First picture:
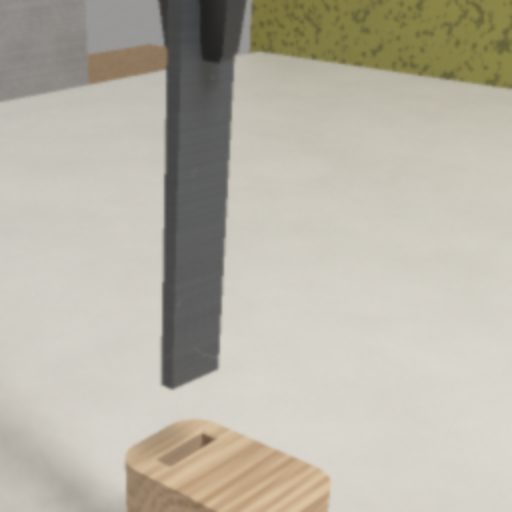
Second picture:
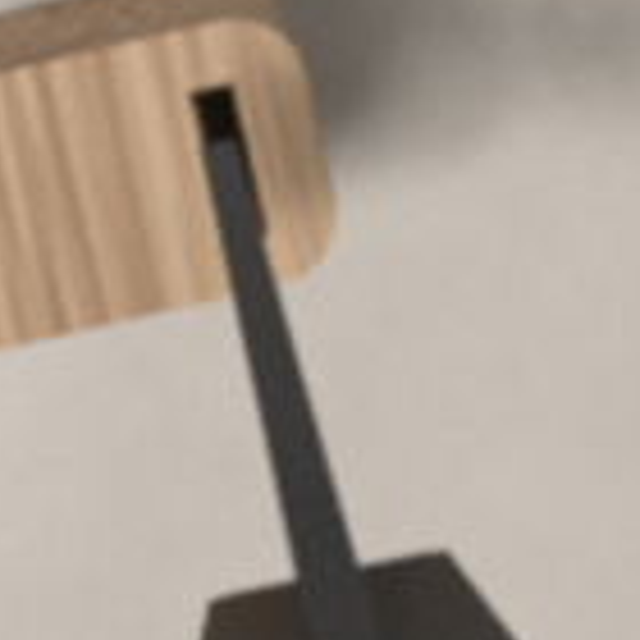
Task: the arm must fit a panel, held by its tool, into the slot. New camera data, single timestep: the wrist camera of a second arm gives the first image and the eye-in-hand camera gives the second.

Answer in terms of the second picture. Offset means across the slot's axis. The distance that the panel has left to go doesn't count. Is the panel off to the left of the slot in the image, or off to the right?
It's off to the left.
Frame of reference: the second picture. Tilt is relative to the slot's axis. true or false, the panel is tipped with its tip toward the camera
true
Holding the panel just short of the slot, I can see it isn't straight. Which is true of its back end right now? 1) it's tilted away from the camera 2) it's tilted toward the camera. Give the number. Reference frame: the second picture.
1
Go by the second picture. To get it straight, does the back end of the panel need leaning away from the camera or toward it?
Toward the camera
